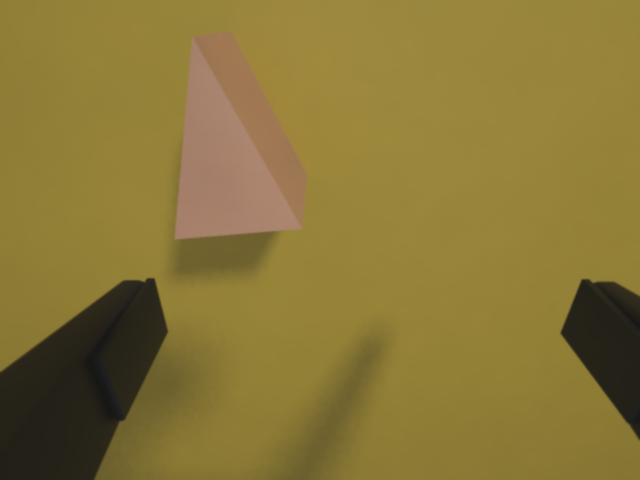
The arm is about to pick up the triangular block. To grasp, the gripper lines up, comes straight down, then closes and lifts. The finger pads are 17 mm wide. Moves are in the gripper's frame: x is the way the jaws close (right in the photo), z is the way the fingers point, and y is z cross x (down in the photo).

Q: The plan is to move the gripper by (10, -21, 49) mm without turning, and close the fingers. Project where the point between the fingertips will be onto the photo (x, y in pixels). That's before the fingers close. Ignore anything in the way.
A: (385, 156)

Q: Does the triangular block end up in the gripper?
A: No.
